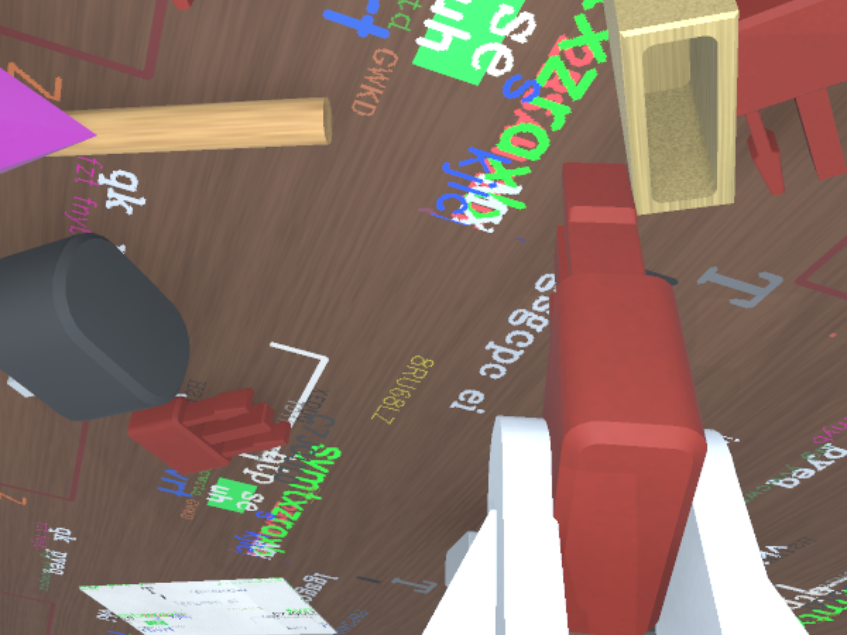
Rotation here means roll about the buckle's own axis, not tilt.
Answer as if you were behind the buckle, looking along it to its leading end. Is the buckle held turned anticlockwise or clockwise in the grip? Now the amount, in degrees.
4 deg anticlockwise
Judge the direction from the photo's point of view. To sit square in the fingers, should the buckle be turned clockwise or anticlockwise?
Clockwise
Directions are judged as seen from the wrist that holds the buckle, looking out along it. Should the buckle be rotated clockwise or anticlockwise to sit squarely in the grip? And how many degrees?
4 deg clockwise
